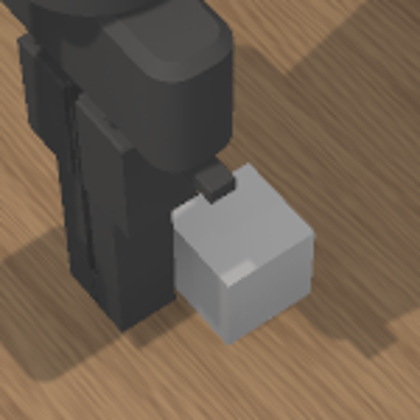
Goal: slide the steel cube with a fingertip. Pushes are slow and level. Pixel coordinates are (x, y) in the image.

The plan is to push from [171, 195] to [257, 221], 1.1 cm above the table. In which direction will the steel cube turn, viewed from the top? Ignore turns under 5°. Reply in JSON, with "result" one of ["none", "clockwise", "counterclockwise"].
{"result": "clockwise"}
